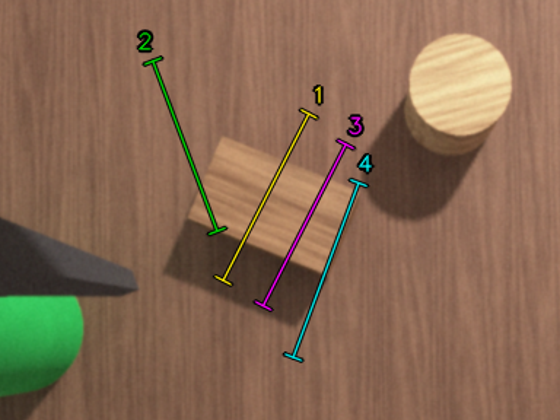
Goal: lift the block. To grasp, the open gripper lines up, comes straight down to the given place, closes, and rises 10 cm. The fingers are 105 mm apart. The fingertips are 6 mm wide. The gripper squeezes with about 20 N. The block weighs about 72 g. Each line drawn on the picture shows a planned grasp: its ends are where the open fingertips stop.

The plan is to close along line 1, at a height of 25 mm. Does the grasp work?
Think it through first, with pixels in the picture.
Open fingertips: (223, 280) and (308, 113)
Way in: clear.
The fingers overlap it by 4 mm from their tips.
Width at the pads: 49 mm
Once gripped, the pads press on it head-on.
Weight: about 72 g
Center of mass: (276, 209), 7 mm horizontally from the middle of where it's gripped
The pads can hold that.
Answer: Yes.
